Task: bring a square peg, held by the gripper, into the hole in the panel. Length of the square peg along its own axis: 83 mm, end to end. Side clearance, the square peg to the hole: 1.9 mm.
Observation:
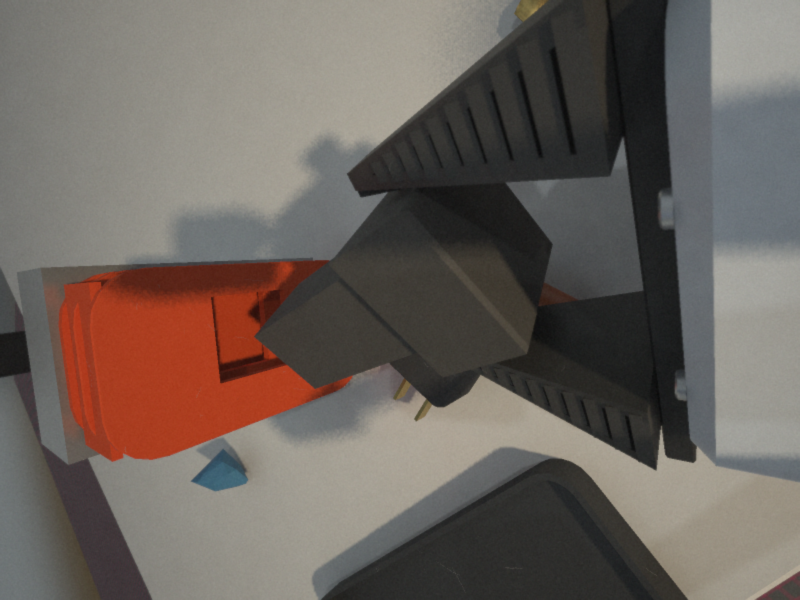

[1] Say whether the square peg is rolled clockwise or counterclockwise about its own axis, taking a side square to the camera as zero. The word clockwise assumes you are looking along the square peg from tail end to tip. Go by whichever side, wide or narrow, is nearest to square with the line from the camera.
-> counterclockwise
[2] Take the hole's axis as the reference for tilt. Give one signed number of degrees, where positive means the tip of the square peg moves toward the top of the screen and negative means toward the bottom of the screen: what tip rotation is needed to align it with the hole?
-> 18
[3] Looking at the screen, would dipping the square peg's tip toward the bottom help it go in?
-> No
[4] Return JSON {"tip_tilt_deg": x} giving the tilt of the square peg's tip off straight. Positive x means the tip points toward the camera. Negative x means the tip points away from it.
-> {"tip_tilt_deg": -12}
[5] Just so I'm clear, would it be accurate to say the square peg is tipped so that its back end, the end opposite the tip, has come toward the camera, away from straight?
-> Yes
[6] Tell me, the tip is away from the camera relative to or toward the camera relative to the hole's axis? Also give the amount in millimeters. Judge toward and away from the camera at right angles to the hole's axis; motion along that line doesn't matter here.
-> away, 4.5 mm
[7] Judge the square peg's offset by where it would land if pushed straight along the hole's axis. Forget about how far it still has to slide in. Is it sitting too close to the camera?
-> No
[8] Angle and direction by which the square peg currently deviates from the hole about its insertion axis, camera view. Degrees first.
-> 36° counterclockwise
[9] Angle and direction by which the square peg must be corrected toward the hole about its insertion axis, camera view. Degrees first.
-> 36° clockwise
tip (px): (306, 334)
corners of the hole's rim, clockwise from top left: (210, 296), (284, 289), (291, 363), (220, 383)
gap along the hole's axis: 25.0 mm
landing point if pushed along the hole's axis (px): (265, 331)
